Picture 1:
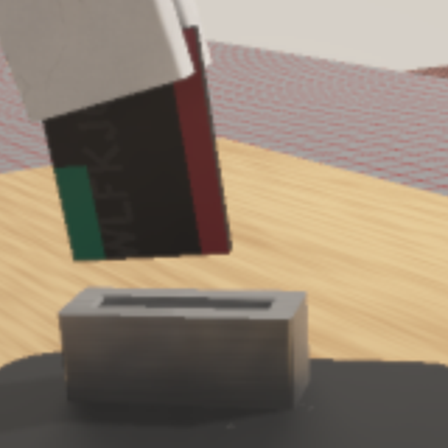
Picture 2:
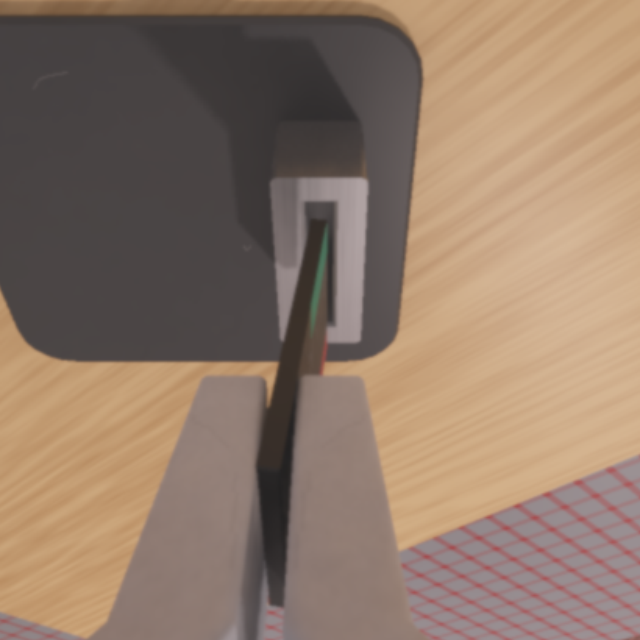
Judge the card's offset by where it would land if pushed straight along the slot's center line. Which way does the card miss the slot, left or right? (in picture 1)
left
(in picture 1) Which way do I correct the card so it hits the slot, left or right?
right
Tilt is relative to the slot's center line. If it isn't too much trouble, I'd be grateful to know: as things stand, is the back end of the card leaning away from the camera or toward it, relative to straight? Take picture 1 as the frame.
Toward
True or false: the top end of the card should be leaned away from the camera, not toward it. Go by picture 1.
True
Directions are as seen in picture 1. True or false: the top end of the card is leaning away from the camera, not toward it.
False
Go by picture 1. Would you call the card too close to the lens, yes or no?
No
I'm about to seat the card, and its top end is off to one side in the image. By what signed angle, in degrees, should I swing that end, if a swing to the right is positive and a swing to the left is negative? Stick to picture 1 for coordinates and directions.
5°
